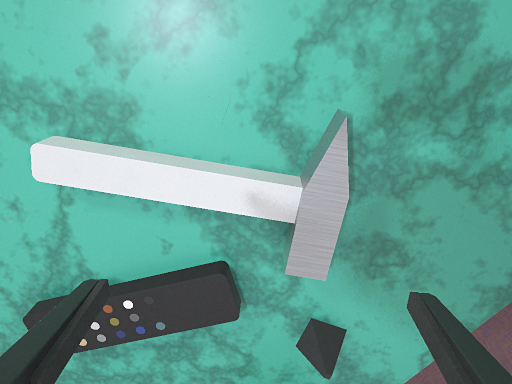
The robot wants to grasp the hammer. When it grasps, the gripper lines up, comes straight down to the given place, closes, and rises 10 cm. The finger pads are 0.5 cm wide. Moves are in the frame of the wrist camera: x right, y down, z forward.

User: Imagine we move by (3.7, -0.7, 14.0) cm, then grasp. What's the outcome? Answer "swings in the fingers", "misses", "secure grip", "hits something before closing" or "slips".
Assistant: secure grip

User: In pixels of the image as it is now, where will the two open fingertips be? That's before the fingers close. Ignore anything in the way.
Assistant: (251, 220) and (376, 225)
